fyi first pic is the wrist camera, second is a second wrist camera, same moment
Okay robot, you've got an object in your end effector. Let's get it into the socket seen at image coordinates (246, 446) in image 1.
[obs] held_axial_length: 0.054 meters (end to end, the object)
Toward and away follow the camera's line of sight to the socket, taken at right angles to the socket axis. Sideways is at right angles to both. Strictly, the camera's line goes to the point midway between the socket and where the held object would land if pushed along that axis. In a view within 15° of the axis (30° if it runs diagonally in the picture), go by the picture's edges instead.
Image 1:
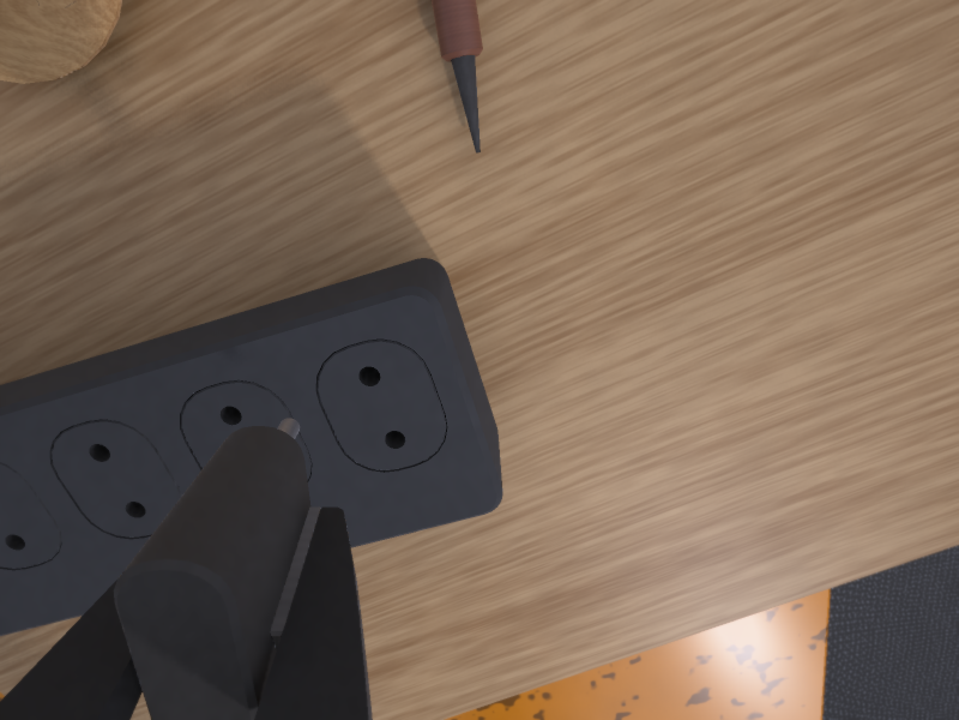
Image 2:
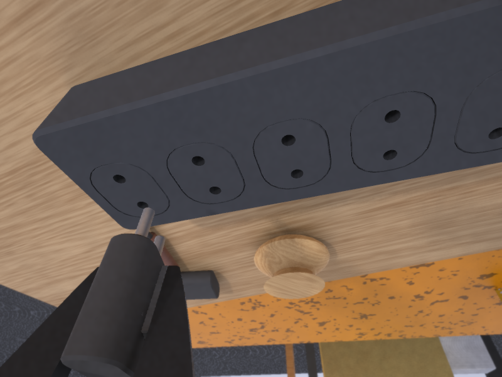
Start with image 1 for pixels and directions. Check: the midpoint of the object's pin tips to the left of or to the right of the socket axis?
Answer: Right

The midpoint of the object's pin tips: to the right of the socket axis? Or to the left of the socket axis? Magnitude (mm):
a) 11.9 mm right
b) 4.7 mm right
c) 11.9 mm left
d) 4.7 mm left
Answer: a

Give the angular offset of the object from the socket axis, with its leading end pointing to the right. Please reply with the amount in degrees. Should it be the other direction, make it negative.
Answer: -1

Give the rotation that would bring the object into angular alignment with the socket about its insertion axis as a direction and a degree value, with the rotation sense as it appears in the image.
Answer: anticlockwise 17 deg

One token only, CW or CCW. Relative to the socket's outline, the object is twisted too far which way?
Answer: CW

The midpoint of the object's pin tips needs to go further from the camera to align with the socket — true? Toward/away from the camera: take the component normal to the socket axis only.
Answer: Yes

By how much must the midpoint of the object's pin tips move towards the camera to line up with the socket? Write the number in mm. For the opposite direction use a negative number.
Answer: -17.8
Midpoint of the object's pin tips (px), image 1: (295, 463)
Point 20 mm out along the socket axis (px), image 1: (214, 490)
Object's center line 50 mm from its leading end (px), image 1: (201, 652)
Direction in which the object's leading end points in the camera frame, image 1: [-0.03, -0.37, 0.93]
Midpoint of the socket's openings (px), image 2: (207, 176)
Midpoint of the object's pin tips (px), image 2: (155, 224)
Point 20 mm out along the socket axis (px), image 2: (201, 212)
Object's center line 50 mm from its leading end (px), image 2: (112, 362)
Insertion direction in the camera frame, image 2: [0.01, -0.73, 0.68]
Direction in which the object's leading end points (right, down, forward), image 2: [0.03, -0.73, 0.68]
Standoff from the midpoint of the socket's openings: 20.5 mm
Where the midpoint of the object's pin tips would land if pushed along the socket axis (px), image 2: (165, 188)
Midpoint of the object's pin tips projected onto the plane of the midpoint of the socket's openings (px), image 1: (319, 420)
